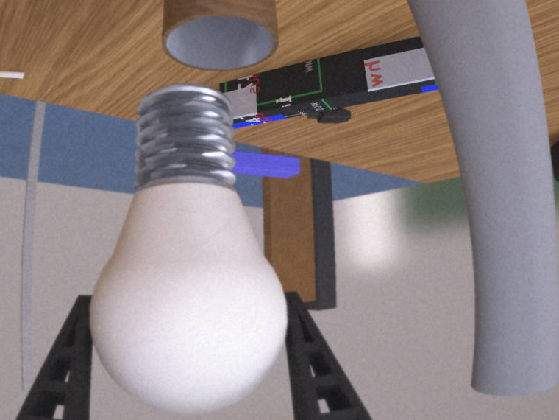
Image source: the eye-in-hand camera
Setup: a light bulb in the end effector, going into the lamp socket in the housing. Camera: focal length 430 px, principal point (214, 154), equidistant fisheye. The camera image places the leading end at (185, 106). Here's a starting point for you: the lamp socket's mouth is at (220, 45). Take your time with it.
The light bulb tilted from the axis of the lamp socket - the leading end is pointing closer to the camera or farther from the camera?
farther
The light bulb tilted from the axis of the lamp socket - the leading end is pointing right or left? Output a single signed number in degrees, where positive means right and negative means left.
-1.5
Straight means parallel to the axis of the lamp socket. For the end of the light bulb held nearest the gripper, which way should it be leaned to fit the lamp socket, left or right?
left
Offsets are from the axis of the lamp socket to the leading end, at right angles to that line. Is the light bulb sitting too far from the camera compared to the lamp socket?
Yes
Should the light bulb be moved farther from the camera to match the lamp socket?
No
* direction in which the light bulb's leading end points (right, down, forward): [-0.03, -0.93, 0.38]
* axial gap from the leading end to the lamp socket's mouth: 11 mm
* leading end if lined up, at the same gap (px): (220, 84)
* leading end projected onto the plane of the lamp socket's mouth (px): (185, 70)
